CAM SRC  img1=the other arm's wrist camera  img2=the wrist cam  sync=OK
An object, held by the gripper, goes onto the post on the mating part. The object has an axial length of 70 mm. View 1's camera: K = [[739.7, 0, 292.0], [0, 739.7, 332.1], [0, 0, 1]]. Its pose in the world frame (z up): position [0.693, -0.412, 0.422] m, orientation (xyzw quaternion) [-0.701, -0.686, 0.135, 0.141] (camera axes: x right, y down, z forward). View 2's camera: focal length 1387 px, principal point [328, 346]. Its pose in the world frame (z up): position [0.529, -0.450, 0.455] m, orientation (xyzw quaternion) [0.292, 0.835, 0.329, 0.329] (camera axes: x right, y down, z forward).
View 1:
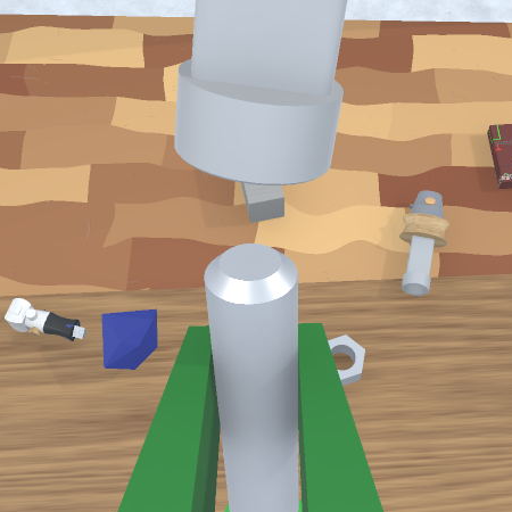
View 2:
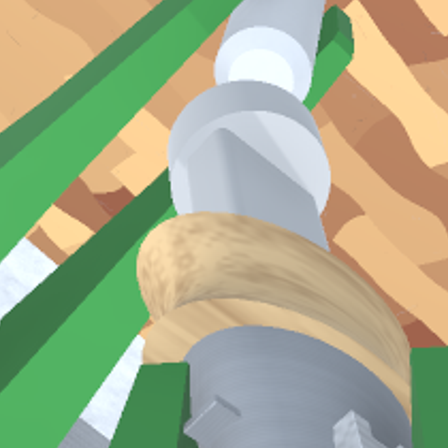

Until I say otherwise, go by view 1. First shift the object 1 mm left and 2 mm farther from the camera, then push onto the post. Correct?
No. Tilt the object's tail end 8.9 degrees left and 7.4 degrees closer to the camera, pivoting on its leading end. Then make that move, and guide it straight on.
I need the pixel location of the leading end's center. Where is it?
[253, 154]
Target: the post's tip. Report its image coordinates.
[250, 261]
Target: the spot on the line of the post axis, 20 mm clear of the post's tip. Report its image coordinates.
[242, 110]
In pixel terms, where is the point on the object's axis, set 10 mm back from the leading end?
[263, 60]
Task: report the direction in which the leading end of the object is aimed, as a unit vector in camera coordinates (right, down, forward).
[-0.14, 0.82, 0.55]
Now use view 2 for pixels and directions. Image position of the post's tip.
[261, 80]
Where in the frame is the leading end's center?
[244, 150]
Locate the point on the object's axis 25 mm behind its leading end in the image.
[268, 264]
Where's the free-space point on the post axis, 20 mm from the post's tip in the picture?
[242, 152]
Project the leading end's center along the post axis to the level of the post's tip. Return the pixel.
[258, 94]
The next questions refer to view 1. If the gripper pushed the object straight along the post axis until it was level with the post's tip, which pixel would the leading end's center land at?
[258, 269]
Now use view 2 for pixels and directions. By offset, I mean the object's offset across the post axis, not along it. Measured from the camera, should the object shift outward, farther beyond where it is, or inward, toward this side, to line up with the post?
Inward
